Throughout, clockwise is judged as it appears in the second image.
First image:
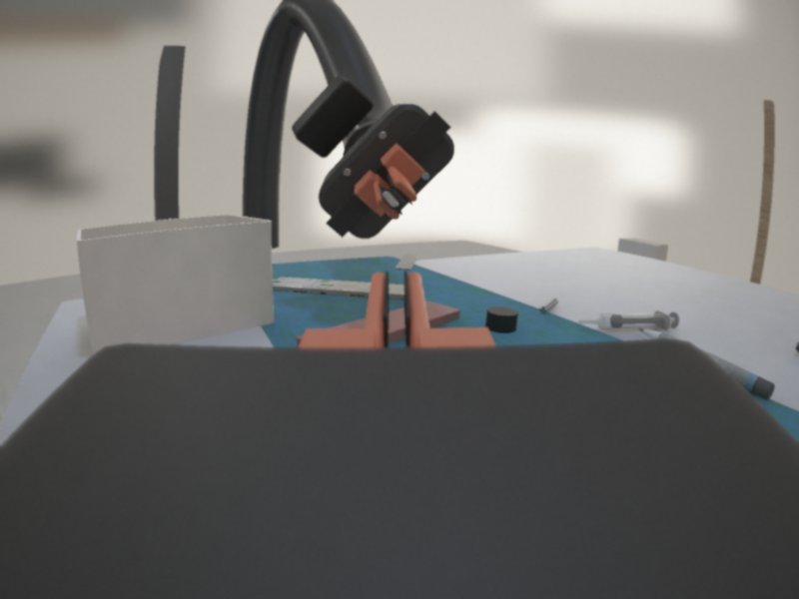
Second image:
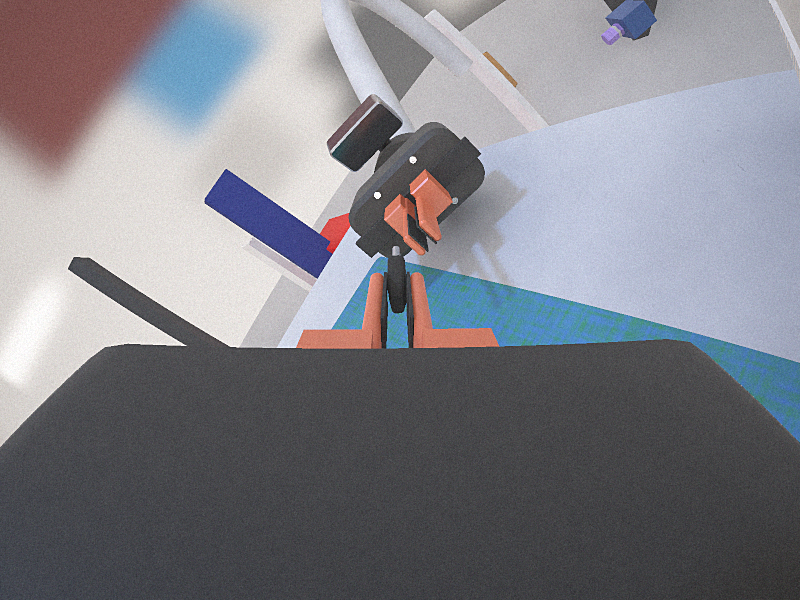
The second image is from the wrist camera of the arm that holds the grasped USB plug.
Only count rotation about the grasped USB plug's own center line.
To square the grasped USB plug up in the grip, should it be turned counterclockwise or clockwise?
Clockwise
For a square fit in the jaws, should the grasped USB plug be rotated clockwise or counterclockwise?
Clockwise
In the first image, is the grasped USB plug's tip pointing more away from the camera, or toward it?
Toward
